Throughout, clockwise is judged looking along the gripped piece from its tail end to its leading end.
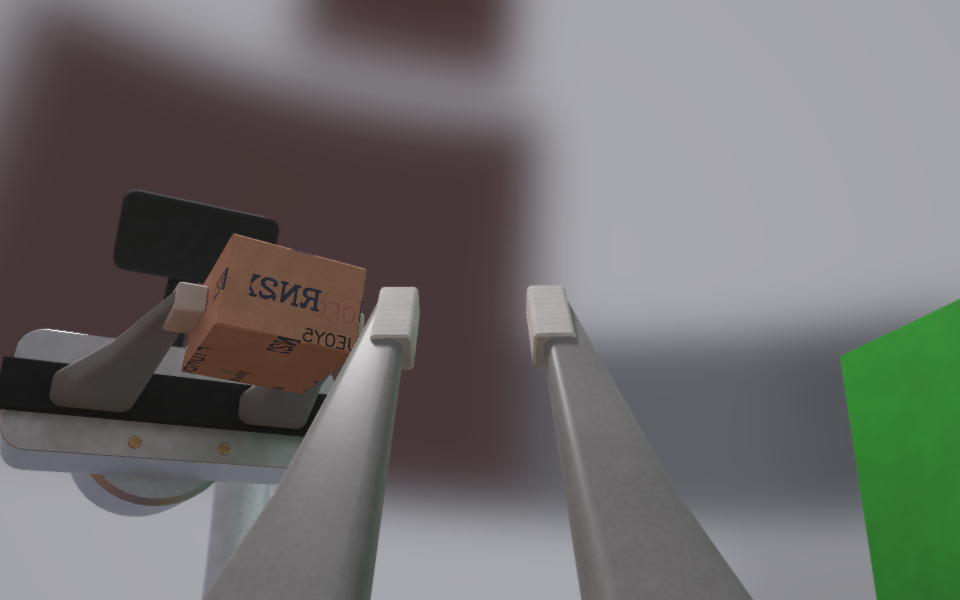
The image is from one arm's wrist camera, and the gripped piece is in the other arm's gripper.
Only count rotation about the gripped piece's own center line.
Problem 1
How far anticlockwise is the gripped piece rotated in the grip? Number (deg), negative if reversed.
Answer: 4
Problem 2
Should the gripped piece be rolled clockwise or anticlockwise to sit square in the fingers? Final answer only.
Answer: Clockwise
